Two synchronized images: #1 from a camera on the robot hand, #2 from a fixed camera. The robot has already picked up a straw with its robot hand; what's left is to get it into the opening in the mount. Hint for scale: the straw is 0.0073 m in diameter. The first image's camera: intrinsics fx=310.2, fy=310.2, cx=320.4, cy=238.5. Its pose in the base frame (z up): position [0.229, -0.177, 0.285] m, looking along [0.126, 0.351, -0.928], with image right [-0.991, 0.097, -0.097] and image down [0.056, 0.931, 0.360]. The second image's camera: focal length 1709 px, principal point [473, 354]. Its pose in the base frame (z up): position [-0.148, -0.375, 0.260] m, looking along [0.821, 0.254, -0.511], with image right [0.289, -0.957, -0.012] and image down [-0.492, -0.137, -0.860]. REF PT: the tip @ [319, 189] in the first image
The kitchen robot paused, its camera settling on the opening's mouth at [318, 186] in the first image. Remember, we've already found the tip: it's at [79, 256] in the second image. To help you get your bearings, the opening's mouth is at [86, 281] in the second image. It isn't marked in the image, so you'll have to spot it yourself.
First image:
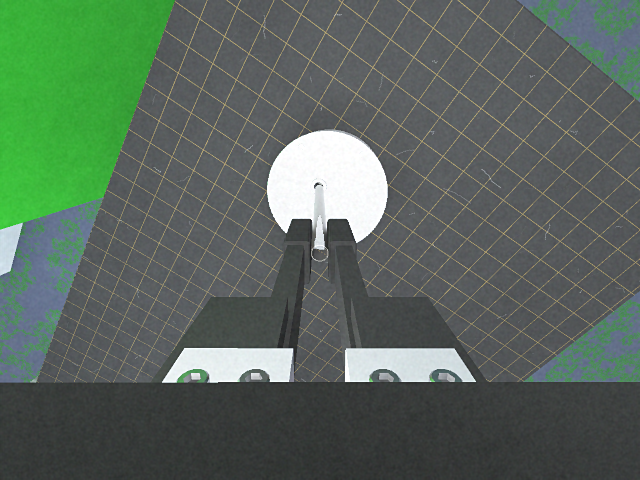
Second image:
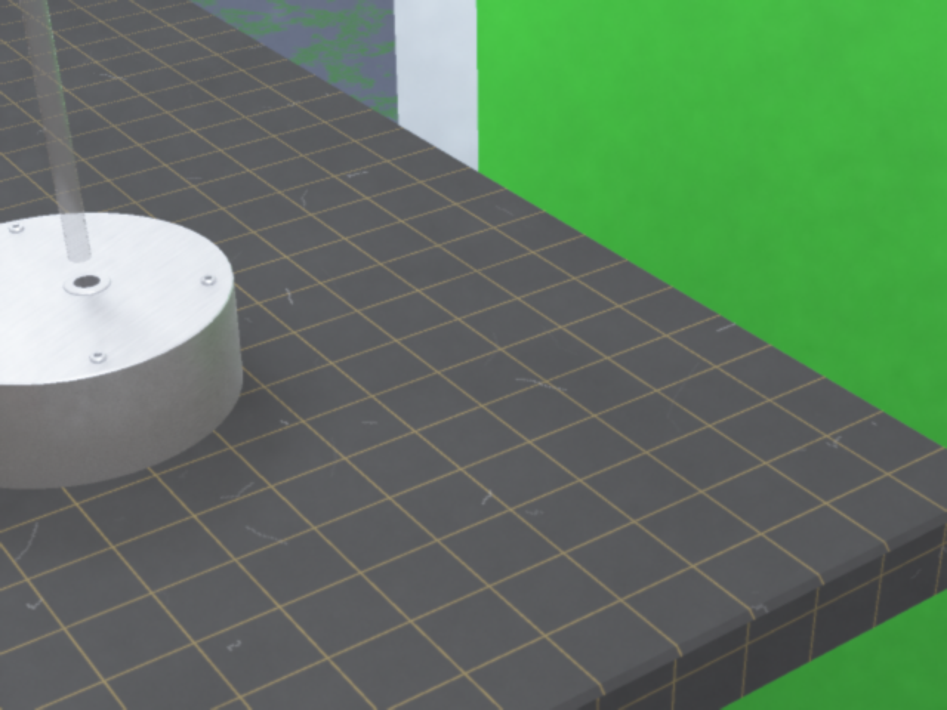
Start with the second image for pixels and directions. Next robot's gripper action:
Swing the straw's back end 6 degrees away from the viewer, pivoting on its tip. Shift the straw 1 mm to the right and 1 mm away from the viewer. Then slide it straight in.
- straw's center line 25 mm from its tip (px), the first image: [319, 194]
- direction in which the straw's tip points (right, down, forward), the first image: [-0.01, -0.32, 0.95]
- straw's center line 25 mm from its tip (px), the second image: [66, 186]
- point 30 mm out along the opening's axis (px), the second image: [74, 193]
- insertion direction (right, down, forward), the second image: [0.01, 0.86, 0.51]
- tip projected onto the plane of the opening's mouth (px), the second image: [83, 284]
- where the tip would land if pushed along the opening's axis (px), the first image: [320, 186]
